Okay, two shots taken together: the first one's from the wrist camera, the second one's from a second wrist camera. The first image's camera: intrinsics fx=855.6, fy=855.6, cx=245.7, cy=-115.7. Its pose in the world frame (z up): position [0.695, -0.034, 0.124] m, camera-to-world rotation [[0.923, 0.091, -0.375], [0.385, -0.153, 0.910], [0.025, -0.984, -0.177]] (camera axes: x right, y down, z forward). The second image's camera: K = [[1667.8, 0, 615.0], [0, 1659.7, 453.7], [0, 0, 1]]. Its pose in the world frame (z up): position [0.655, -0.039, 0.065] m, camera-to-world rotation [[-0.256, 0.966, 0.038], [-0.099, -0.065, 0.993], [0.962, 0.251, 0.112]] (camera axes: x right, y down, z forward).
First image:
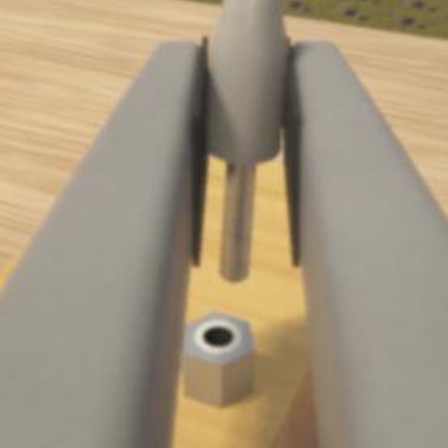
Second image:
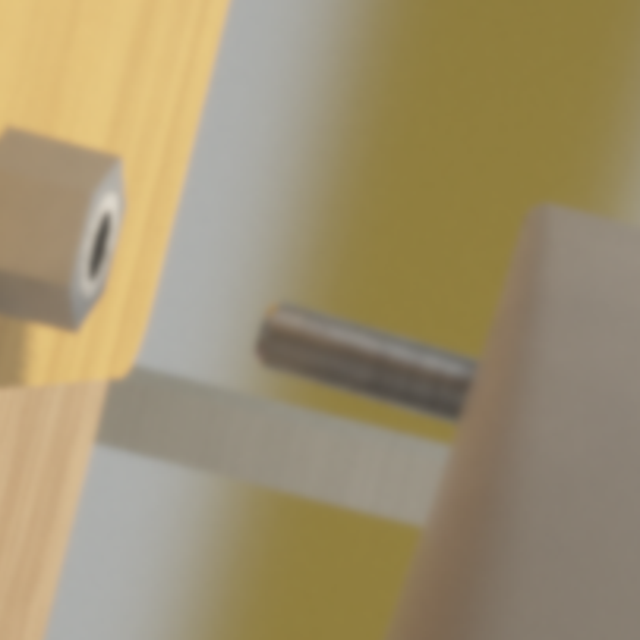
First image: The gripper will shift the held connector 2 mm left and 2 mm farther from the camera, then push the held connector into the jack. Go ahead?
No. Swing the held connector's rear end 2 degrees left, pivoting on its leading end. Then make that move, and guide it straight in.
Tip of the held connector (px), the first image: (233, 276)
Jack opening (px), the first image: (218, 336)
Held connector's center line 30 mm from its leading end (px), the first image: (248, 55)
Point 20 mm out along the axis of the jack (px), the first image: (221, 198)
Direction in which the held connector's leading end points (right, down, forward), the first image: [-0.06, 0.98, 0.17]
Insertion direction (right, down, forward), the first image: [-0.03, 0.98, 0.18]
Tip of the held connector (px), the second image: (261, 331)
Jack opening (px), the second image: (99, 245)
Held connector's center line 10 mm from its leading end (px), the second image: (431, 381)
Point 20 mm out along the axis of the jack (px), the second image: (443, 336)
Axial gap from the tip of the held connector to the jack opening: 10 mm
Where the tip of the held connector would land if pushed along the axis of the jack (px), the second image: (86, 285)
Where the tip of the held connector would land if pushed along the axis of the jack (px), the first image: (232, 345)
